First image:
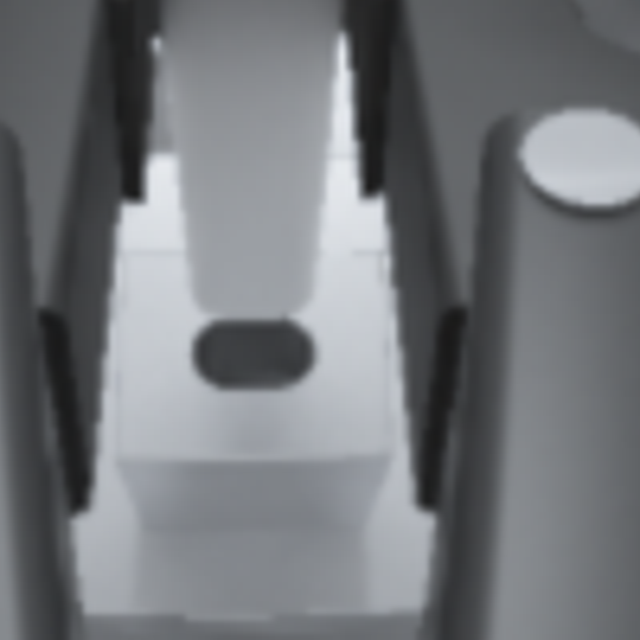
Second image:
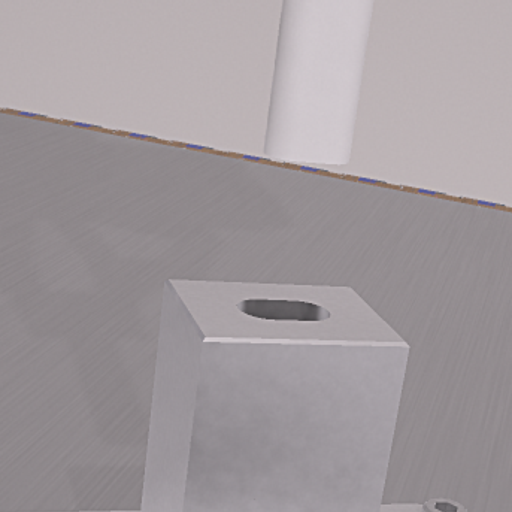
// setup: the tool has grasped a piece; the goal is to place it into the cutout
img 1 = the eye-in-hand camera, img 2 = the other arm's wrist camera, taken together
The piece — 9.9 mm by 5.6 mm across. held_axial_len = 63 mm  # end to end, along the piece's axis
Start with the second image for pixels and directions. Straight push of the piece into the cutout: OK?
Yes. It's lined up and straight, so slide it straight in.
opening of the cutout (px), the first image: (253, 353)
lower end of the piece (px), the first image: (252, 285)
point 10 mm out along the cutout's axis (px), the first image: (253, 319)
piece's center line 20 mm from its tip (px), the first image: (252, 187)
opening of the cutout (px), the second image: (284, 309)
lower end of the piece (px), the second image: (306, 156)
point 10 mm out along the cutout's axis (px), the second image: (295, 227)
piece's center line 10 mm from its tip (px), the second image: (319, 66)
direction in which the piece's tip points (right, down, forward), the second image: [-0.15, 0.92, 0.37]
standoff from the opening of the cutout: 18.3 mm
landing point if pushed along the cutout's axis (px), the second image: (284, 310)
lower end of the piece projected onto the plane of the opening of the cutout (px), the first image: (253, 351)
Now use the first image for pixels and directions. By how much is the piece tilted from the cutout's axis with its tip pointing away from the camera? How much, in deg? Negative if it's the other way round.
0
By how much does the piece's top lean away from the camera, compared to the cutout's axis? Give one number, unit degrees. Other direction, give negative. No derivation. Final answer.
0
